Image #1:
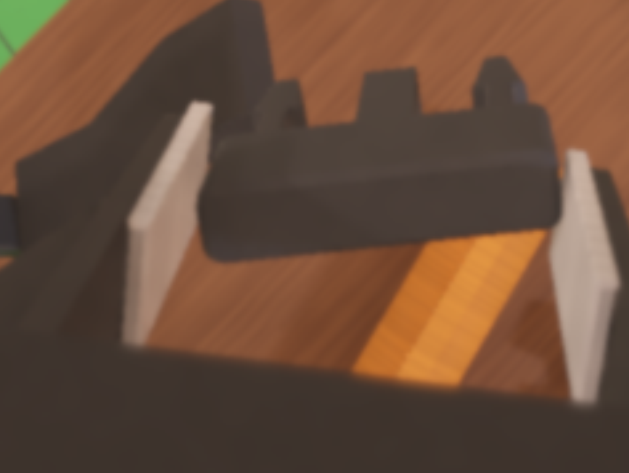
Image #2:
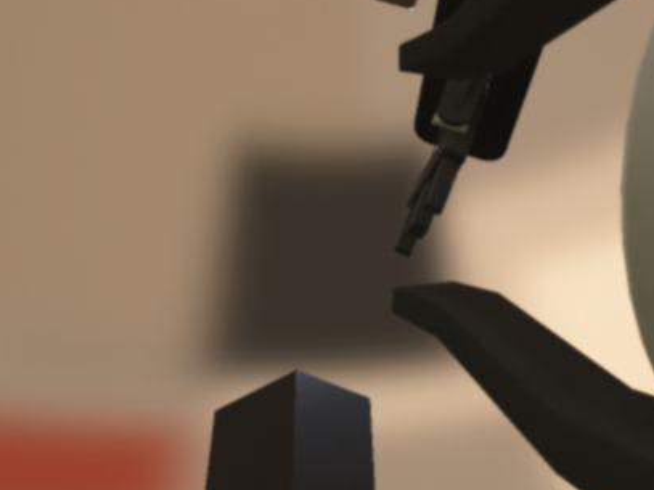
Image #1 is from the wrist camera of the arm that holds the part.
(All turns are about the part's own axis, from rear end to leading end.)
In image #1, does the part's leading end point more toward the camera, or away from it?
away
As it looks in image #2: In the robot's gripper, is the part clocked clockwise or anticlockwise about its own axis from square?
clockwise
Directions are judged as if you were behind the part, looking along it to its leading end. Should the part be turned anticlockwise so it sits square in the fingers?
no
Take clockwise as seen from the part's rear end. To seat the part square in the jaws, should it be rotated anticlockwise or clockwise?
clockwise
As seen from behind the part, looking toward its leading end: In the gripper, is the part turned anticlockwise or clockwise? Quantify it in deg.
14° anticlockwise
